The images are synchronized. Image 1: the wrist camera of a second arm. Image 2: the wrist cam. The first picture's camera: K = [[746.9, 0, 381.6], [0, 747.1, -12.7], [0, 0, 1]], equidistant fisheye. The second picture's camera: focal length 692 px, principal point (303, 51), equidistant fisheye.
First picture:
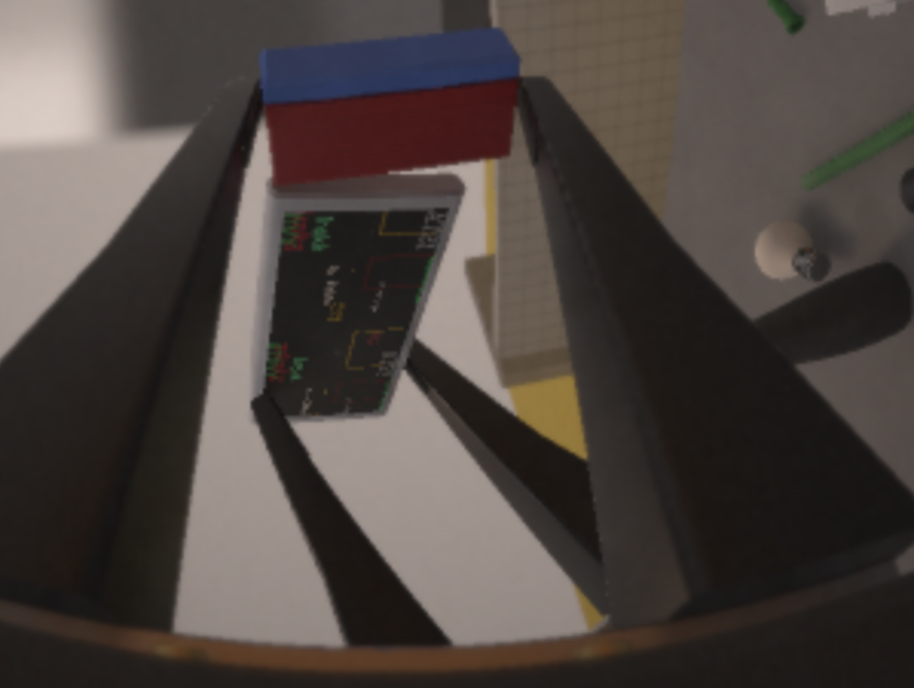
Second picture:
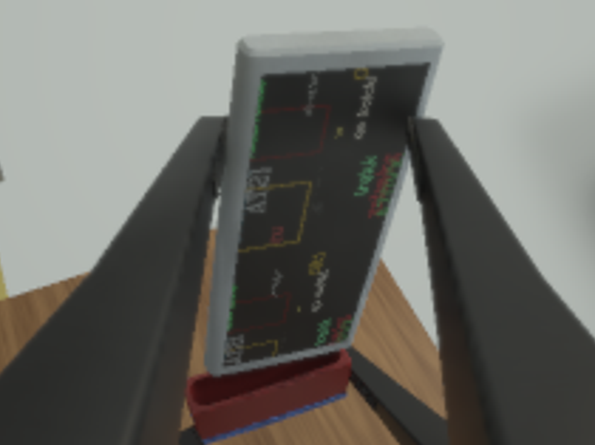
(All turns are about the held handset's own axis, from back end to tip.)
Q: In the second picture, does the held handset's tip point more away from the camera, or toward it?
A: away
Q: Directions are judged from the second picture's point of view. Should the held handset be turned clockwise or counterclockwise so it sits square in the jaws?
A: clockwise
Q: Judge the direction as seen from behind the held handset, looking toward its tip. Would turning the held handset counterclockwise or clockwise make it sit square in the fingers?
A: clockwise
